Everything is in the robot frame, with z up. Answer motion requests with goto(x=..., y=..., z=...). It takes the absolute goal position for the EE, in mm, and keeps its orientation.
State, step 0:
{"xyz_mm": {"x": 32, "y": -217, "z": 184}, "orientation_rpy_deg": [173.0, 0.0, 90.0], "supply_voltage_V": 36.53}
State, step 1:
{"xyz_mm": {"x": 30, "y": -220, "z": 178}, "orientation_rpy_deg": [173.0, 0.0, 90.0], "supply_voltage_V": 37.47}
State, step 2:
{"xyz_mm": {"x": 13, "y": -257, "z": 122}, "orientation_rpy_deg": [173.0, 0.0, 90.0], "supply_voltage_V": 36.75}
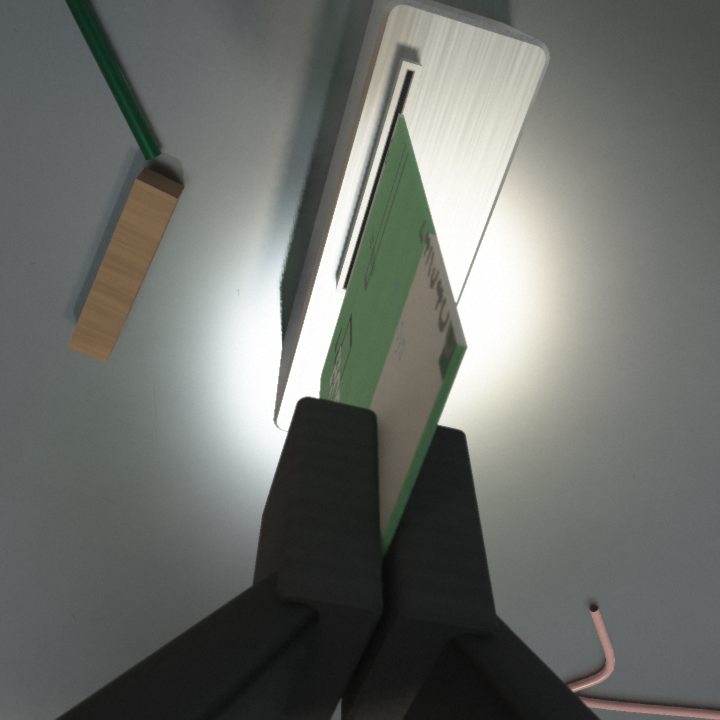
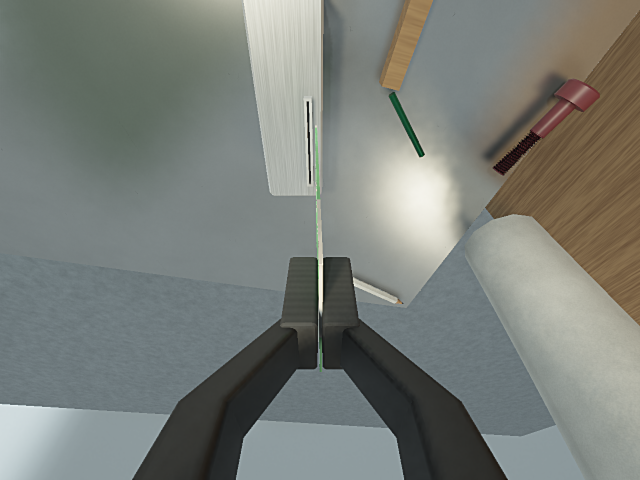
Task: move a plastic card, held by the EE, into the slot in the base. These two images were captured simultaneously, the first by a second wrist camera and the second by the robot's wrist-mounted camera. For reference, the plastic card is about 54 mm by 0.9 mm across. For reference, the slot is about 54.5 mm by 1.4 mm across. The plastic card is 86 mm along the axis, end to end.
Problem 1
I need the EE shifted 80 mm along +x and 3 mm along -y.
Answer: goto(x=93, y=-260, z=122)

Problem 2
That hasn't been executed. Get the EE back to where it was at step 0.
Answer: goto(x=32, y=-217, z=184)
